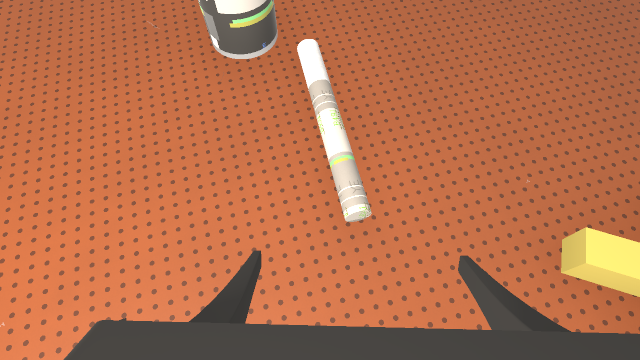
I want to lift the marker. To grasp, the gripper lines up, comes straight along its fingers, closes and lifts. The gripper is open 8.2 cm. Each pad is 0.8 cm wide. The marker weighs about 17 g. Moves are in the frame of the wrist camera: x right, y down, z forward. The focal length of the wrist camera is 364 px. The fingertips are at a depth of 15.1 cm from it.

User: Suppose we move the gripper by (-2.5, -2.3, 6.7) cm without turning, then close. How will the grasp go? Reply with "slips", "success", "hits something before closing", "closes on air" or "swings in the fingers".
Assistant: success

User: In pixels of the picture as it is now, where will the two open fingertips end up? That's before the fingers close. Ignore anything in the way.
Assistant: (238, 194) and (375, 198)

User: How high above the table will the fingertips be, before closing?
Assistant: 0.9 cm
